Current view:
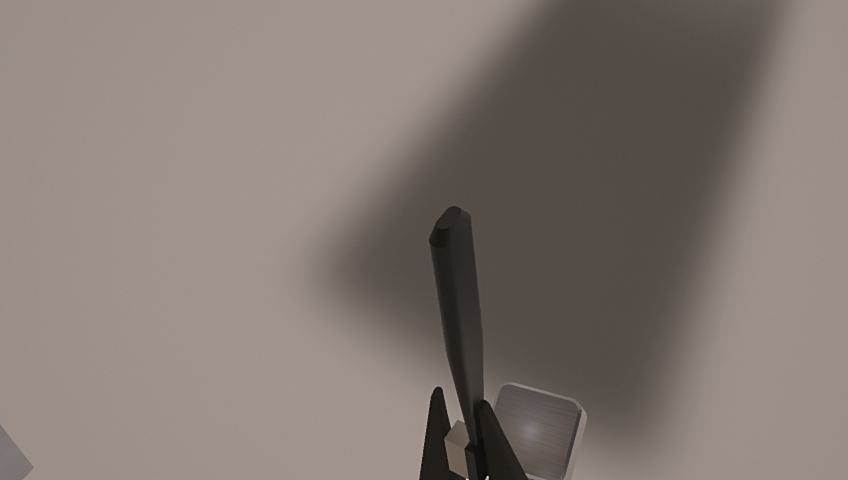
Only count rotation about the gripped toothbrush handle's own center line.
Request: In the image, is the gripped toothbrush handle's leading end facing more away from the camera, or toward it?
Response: toward
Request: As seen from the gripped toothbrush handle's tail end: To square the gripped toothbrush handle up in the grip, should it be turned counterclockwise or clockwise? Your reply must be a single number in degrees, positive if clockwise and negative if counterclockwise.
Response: 10
